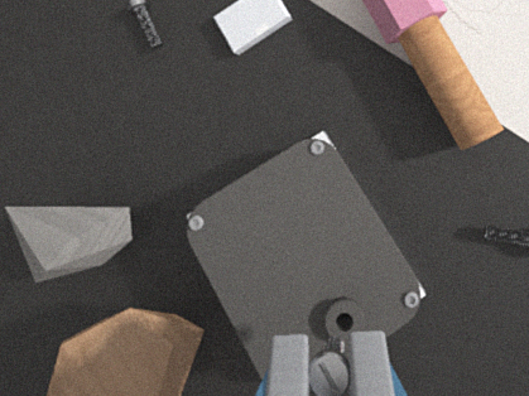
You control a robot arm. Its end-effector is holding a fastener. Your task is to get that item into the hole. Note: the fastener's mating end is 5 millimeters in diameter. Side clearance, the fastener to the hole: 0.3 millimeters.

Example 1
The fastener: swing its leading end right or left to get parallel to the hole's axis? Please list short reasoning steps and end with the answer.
Leading end at x=335, y=345
20 mm back along its center line: x=329, y=372
If it were straight, that would be at x=337, y=374
The difference has a component of 8.2 px left
At about 4.47 px/mm, that's 8.2 / 4.47 = 1.8 mm
Its tail end leans asin(1.8 / 20) = 5° that way, so its leading end points right
Answer: Left
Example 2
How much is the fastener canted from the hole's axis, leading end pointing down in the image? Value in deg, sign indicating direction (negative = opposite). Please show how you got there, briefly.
Leading end at x=335, y=345
20 mm back along its center line: x=329, y=372
If it were straight, that would be at x=337, y=374
The difference has a component of 2.4 px up in the image
At about 5.0 px/mm, that's 2.4 / 5.0 = 0.5 mm
Its tail end leans asin(0.5 / 20) = 1° that way, so its leading end points down in the image
Answer: 1
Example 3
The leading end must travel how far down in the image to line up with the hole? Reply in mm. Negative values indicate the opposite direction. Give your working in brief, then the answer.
Leading end at x=335, y=345, hole at x=344, y=322
Gap along the axis ≈ 22.3 mm
Pushed straight in, it lands at x=333, y=323
Its miss has a component of 1.0 px down in the image
Scale that way ≈ 3.45 px/mm
Offset = 1.0 / 3.45 = 0.3 mm
Answer: -0.3
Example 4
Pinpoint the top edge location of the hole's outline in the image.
x=344, y=312
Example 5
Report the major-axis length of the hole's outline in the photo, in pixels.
19
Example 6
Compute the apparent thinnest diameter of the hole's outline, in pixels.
18
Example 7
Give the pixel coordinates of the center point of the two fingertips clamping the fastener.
x=328, y=358
